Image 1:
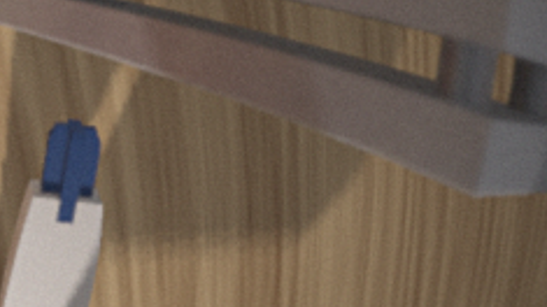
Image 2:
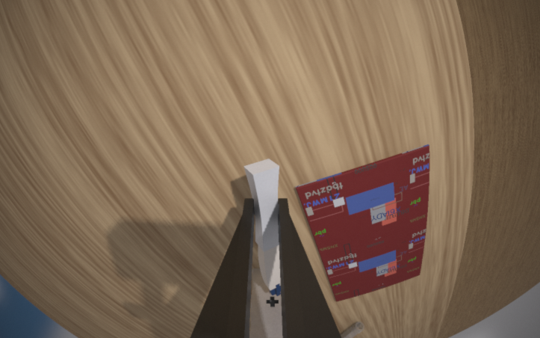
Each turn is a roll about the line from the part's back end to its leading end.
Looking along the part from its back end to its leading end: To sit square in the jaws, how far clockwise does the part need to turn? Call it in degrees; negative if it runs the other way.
28
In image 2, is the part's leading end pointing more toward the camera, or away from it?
Away
